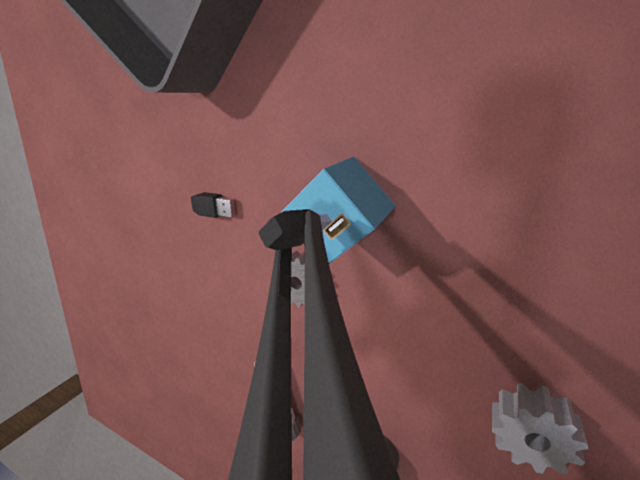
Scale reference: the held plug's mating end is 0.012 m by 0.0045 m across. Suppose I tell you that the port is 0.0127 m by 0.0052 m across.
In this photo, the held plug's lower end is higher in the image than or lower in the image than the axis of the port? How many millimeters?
3.4 mm higher

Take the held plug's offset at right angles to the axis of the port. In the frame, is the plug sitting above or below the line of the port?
Above

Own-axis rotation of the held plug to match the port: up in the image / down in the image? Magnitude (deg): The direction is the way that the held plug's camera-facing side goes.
0°

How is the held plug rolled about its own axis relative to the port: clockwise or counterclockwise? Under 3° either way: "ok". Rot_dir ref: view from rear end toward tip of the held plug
ok

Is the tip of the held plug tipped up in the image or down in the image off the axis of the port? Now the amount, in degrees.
11° down

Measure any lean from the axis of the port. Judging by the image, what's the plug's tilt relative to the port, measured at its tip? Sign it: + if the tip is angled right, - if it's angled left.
12°

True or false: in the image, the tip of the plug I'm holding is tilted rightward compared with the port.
True

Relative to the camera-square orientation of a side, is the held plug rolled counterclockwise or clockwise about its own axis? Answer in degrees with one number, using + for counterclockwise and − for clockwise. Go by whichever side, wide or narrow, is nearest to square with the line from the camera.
28

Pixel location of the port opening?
(336, 226)

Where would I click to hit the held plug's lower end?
(321, 225)

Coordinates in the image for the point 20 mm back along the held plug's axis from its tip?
(292, 229)

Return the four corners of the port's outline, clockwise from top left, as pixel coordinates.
(324, 230), (342, 215), (349, 223), (331, 238)

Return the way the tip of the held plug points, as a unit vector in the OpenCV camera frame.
[0.60, -0.12, 0.79]

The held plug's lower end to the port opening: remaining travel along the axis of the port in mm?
9.3 mm

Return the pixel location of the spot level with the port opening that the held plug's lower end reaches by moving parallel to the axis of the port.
(329, 219)

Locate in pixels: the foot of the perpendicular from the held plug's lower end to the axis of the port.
(329, 233)

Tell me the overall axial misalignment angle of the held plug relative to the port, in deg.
17
